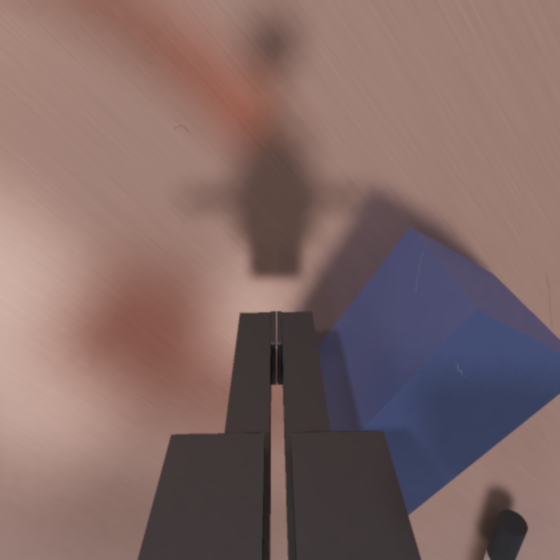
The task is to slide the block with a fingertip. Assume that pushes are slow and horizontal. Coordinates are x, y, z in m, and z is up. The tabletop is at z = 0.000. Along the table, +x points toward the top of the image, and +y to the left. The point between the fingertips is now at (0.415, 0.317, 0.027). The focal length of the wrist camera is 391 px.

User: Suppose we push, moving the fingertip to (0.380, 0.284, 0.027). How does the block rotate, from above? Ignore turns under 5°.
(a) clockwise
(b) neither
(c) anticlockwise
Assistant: c

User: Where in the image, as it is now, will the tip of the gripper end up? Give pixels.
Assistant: (355, 397)

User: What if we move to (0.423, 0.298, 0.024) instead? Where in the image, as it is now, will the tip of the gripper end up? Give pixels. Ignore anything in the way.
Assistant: (329, 307)

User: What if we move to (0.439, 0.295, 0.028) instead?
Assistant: (341, 274)

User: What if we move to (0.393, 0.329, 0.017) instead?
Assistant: (246, 359)

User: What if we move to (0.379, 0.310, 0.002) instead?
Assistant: (291, 359)

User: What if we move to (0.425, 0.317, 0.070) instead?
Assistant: (277, 404)
